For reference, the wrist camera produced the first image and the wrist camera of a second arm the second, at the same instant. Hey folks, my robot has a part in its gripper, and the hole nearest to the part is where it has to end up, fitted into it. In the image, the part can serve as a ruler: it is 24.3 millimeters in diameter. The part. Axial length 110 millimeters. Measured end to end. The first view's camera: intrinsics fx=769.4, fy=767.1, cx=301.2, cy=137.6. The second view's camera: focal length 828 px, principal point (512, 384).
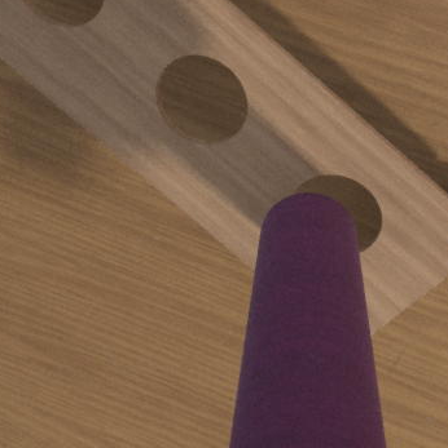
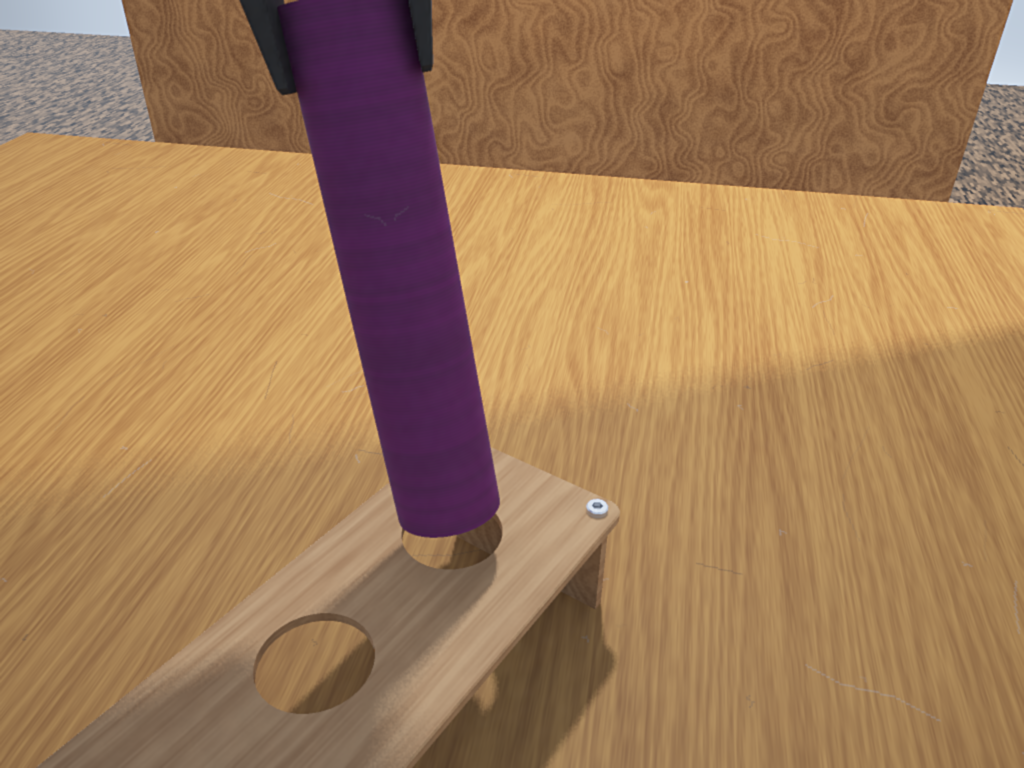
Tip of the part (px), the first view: (308, 237)
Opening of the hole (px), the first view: (335, 216)
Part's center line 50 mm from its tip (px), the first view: (308, 347)
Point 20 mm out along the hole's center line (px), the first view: (319, 258)
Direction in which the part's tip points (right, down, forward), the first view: [0.01, -0.30, 0.95]
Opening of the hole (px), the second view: (452, 531)
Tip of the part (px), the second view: (449, 508)
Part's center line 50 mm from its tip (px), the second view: (407, 307)
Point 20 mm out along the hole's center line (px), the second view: (449, 469)
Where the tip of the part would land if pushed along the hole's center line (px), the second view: (451, 544)
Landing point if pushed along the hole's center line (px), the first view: (318, 213)

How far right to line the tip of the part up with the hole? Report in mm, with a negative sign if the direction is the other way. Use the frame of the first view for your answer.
4

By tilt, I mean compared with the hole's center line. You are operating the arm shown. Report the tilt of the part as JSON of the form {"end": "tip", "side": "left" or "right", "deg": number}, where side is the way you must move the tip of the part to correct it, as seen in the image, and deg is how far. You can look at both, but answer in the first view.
{"end": "tip", "side": "right", "deg": 9}

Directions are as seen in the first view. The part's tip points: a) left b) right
a

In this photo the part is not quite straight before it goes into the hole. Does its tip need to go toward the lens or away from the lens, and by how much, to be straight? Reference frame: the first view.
Toward the lens, 12°

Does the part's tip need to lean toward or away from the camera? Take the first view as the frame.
It needs to lean toward the camera.
